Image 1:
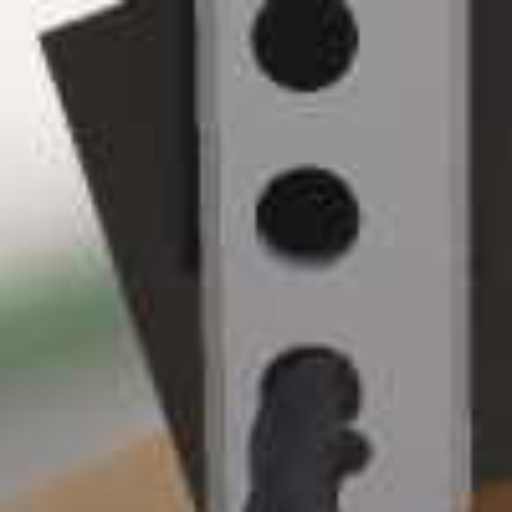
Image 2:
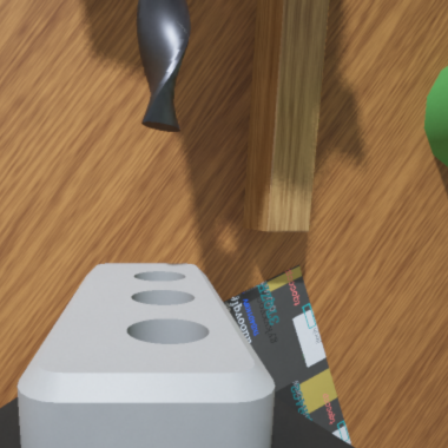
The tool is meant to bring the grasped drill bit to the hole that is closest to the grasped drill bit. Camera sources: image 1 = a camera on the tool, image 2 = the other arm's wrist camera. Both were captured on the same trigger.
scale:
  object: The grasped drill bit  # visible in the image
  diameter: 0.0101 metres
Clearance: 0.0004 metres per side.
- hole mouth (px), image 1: [310, 396]
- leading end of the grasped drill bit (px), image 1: [311, 396]
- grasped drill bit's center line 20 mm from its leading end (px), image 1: [309, 458]
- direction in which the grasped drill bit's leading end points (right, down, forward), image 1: [0.02, -0.26, 0.97]
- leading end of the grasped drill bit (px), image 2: [161, 127]
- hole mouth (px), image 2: [159, 276]
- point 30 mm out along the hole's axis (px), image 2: [160, 126]
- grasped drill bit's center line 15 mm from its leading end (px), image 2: [163, 43]
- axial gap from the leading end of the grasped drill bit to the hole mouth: 29 mm
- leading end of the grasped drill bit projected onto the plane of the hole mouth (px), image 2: [160, 280]
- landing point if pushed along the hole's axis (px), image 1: [309, 357]
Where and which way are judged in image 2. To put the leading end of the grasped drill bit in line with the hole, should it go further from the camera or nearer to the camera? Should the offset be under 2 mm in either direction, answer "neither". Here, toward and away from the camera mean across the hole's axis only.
further
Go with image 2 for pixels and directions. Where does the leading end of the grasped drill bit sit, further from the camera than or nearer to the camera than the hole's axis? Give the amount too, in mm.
4 mm nearer
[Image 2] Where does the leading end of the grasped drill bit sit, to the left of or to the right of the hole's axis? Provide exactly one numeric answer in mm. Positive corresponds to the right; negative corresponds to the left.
0
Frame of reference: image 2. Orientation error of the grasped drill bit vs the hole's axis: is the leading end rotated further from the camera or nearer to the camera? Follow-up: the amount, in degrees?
7° nearer
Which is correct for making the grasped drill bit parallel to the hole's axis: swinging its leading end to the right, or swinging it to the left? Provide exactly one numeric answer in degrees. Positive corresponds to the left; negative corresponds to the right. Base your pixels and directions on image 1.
1
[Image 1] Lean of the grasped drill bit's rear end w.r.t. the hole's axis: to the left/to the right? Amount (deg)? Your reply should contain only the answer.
1° left
